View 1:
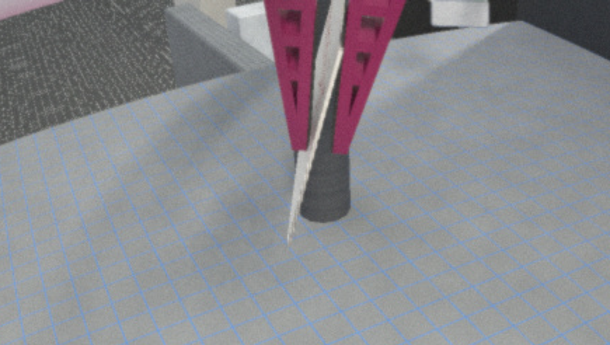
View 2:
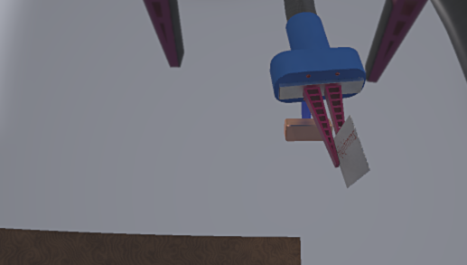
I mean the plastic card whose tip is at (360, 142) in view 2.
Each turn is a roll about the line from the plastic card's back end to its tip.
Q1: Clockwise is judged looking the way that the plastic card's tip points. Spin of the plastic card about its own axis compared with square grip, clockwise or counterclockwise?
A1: clockwise

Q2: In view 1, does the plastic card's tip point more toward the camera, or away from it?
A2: away
